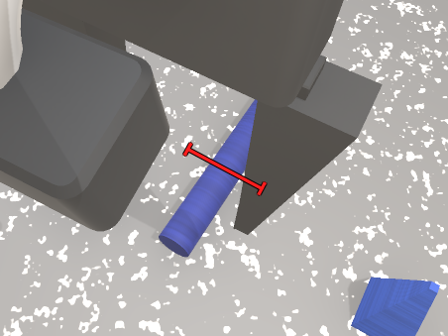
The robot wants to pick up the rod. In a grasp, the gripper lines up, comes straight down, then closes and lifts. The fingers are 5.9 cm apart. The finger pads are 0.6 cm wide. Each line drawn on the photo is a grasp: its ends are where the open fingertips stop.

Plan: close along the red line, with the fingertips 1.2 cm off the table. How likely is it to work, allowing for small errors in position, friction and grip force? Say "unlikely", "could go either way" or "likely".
likely
